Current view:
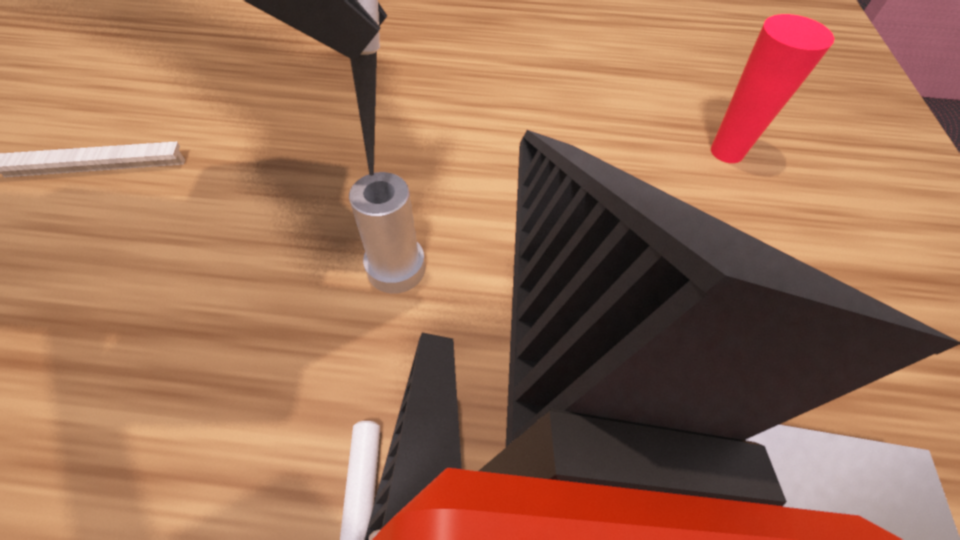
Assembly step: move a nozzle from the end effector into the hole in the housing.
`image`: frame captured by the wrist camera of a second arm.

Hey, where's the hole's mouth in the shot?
[379, 192]
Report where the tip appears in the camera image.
[371, 174]
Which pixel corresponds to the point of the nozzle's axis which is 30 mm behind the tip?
[364, 73]
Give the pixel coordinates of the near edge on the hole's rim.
[381, 203]
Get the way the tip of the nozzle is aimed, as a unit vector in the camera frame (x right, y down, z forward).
[-0.10, 0.74, 0.67]
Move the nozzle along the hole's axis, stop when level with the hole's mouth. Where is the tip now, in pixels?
[377, 201]
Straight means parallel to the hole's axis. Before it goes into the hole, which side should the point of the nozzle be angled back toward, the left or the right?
It should be angled back toward the right.
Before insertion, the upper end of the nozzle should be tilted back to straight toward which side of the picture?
Left
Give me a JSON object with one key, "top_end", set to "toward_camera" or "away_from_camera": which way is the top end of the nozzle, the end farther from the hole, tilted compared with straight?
{"top_end": "away_from_camera"}
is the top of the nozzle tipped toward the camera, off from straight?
no
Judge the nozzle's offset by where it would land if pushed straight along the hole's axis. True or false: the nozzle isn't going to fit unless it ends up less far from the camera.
False
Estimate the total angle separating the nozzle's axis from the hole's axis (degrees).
15°
